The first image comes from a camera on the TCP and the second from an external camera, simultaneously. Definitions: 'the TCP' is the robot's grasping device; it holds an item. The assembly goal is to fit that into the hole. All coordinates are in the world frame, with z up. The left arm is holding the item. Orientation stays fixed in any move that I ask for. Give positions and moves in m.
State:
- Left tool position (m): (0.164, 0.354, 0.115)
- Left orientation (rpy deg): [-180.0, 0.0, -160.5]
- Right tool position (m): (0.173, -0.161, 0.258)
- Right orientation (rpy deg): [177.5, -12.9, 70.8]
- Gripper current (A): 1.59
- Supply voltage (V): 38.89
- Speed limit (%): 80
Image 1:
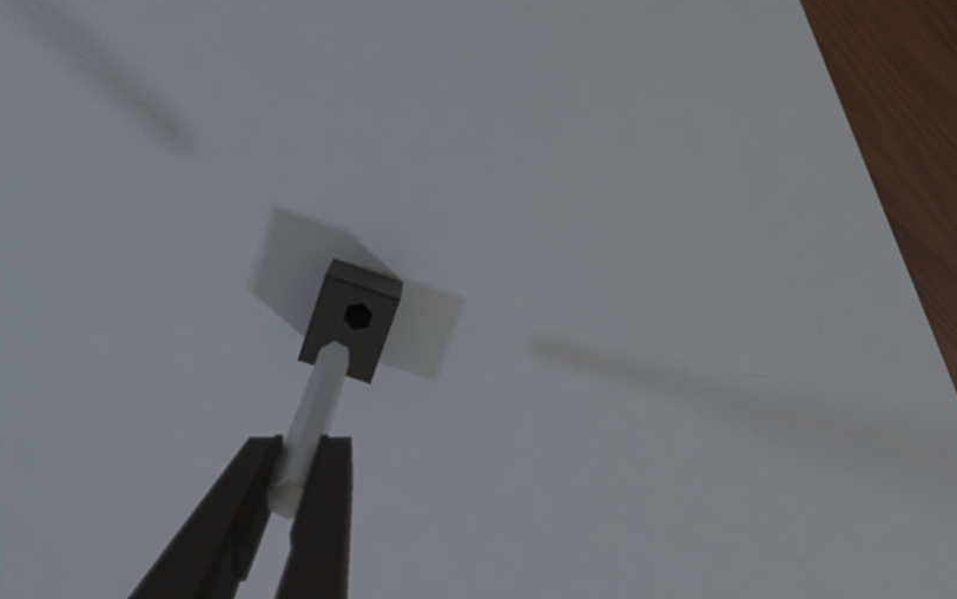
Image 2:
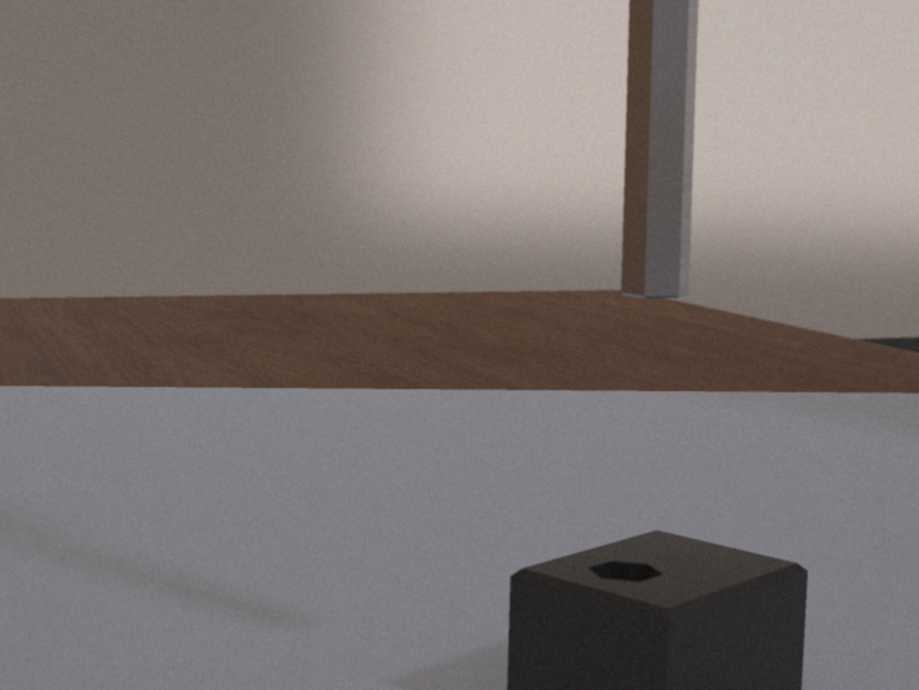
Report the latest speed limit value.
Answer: 80%
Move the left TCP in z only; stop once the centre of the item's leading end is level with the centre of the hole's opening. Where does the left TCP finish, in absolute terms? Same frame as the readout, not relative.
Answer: (0.164, 0.354, 0.078)
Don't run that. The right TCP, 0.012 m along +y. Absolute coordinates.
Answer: (0.173, -0.149, 0.258)
